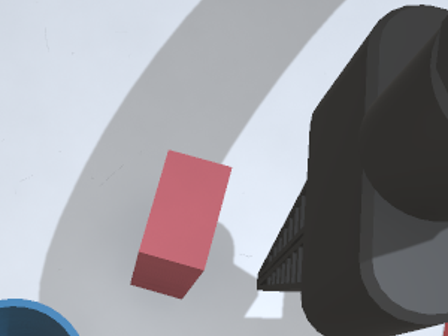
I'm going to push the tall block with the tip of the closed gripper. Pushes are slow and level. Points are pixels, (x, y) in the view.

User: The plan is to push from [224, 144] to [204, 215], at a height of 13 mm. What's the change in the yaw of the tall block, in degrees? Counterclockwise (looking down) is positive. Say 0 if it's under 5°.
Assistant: -18

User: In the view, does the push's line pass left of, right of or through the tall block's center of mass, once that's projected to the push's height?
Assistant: Right of it

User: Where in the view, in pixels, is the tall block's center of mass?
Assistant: [175, 232]

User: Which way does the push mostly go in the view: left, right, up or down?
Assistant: down
